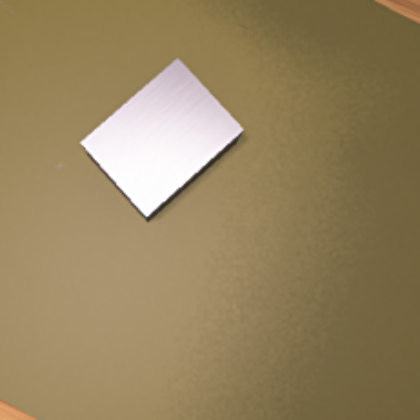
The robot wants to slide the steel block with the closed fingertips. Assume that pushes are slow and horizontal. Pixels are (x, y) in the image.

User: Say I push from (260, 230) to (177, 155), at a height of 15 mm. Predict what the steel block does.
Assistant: It slides along with almost no turn.
